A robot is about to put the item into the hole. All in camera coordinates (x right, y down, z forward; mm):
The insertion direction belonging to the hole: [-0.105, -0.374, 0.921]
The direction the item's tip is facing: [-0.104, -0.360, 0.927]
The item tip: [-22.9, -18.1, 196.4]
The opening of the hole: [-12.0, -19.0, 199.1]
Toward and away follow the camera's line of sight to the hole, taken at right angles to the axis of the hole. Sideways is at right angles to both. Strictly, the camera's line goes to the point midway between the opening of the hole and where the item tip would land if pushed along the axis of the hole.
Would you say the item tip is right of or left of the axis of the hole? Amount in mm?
Left, 11 mm
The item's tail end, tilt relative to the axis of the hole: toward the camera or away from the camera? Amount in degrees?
Toward, 1°
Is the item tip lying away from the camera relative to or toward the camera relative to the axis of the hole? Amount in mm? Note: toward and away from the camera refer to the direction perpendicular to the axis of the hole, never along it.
Toward, 1 mm
